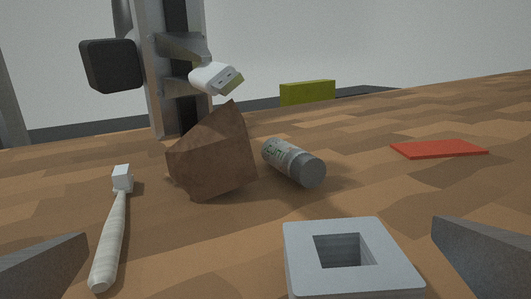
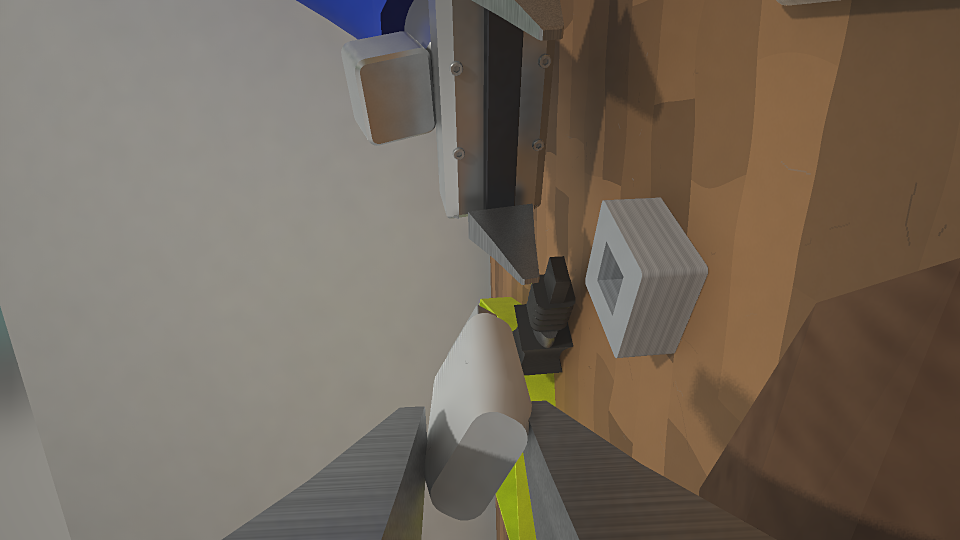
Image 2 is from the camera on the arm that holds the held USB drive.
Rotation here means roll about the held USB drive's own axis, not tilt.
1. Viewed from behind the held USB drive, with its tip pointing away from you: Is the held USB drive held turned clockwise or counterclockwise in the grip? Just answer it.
clockwise
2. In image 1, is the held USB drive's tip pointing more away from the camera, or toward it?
toward
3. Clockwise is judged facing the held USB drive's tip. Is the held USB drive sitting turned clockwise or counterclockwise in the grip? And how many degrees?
counterclockwise, 31.9 degrees
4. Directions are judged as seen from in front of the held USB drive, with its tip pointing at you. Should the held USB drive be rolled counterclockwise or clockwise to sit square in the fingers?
clockwise
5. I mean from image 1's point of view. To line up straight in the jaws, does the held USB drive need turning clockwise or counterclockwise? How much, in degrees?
clockwise, 31.9 degrees
